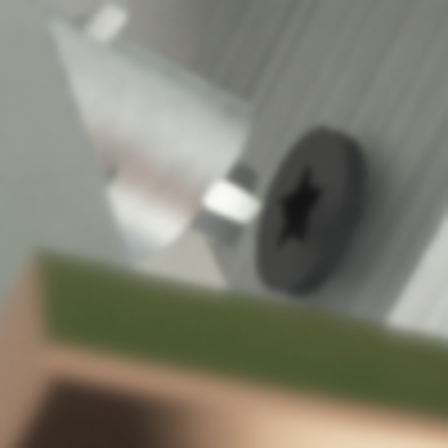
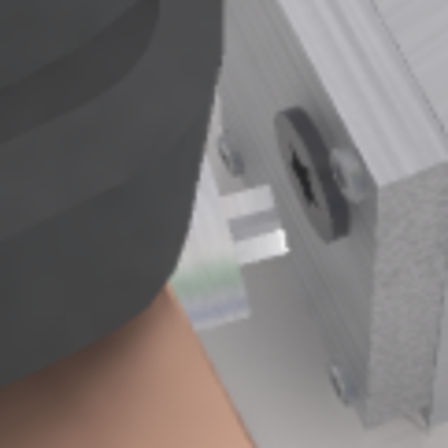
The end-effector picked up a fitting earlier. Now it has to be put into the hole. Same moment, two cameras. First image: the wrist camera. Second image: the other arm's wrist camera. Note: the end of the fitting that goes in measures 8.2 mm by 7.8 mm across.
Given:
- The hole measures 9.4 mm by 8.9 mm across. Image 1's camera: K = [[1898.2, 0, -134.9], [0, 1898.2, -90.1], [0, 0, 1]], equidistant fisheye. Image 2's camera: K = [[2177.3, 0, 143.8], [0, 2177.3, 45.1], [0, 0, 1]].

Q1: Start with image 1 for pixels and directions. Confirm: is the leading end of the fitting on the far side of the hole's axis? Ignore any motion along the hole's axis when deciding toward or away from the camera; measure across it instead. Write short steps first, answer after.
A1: Image 1: tip at (239, 213), hole at (298, 208)
Image 2: tip at (277, 218), hole at (303, 177)
Let g be the gap along the axis, d the offset away from image 1's camera, and s the offset downward in image 1
s ≈ 2.2 mm
In image 1 it looks 5.3 mm out along the axis: 0.9 g + 0.43 d = 5.3
In image 2 it looks 3.3 mm across the axis (down is positive): 0.75 d + 0.66 s = 3.3
Solving: g = 4.7 mm, d = 2.5 mm
=> yes
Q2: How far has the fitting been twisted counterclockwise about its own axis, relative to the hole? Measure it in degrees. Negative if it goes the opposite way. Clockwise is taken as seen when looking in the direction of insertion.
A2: -12
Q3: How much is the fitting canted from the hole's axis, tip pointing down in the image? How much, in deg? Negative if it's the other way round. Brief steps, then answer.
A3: Tip at (239, 213)
10 mm back along its center line: (155, 170)
If it were straight, that would be at (148, 182)
The difference has a component of 13.7 px up in the image
At about 10.6 px/mm, that's 13.7 / 10.6 = 1.3 mm
Its back end leans asin(1.3 / 10) = 7° that way, so its tip points down in the image
=> 7
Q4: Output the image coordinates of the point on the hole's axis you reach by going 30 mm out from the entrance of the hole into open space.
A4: (16, 112)
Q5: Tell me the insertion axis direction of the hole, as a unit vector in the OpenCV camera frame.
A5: [0.92, 0.34, 0.18]
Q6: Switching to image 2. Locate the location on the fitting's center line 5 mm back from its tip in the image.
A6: (236, 228)
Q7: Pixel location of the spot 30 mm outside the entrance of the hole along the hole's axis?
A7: (67, 270)
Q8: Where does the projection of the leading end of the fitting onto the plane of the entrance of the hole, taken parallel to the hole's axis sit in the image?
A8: (313, 203)
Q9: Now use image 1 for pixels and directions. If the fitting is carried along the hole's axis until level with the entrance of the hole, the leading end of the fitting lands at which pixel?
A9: (281, 226)
